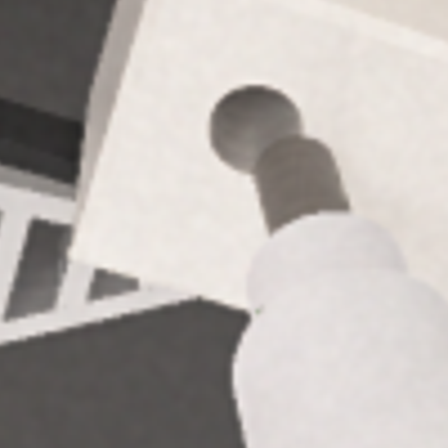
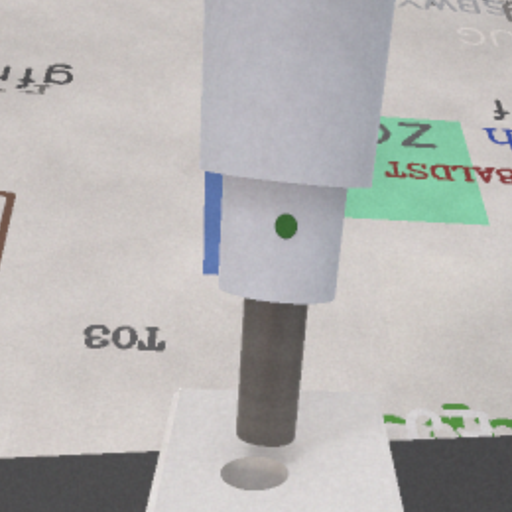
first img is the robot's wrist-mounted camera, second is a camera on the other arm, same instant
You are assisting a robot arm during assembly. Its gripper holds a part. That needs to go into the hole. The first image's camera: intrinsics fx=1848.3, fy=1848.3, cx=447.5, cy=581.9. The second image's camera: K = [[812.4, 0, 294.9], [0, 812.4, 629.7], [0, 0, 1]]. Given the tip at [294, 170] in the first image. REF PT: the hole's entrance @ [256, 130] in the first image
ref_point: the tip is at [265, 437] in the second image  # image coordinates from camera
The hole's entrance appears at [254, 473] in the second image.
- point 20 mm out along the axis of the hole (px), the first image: [262, 253]
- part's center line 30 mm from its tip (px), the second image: [291, 105]
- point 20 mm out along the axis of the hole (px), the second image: [252, 275]
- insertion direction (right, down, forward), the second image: [-0.02, 0.76, 0.65]
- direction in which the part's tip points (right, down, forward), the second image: [-0.10, 0.85, 0.52]
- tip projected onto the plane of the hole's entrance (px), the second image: [265, 457]
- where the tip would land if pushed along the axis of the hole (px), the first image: [293, 157]

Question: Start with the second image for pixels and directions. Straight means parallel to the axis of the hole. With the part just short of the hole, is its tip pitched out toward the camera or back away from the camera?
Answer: Out toward the camera

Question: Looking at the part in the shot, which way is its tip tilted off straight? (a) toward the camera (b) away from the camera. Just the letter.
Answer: a

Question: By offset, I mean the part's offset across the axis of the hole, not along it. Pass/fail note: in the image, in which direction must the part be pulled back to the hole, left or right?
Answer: Left

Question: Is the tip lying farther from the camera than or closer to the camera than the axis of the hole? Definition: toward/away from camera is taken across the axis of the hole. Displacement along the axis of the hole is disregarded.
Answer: farther

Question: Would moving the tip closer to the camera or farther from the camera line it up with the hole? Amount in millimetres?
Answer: closer, 3.3 mm

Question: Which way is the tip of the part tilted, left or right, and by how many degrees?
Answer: Left, 5 degrees

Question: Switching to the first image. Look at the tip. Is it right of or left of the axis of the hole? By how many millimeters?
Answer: right, 2.7 mm

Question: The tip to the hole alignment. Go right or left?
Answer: left

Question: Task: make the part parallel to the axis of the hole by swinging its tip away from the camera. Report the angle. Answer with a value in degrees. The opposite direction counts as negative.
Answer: 7

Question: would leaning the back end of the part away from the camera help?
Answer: no
